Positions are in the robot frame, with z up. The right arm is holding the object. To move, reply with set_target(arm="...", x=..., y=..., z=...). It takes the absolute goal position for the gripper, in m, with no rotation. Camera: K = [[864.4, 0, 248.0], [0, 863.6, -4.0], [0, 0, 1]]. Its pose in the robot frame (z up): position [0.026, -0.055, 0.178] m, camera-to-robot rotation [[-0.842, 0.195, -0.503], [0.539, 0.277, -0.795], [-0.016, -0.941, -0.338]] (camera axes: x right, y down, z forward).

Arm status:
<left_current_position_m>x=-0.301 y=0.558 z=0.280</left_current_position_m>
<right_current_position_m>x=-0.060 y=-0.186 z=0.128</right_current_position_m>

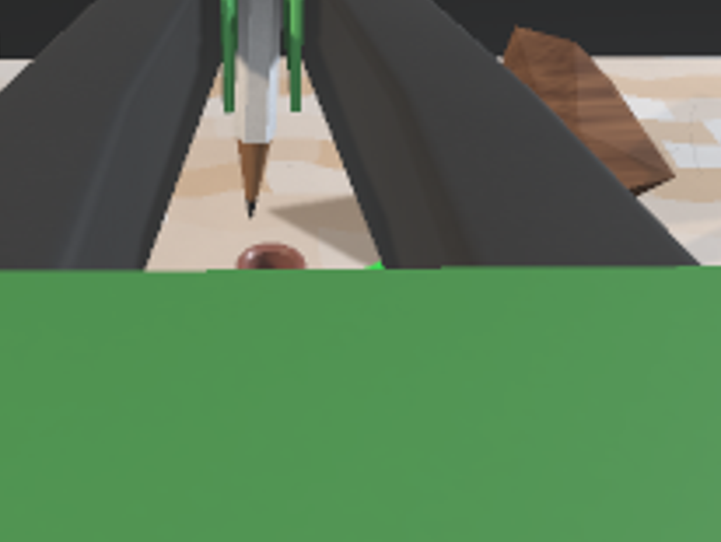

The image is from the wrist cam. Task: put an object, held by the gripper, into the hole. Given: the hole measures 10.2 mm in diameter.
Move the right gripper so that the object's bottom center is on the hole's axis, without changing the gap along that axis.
set_target(arm="right", x=-0.063, y=-0.182, z=0.128)
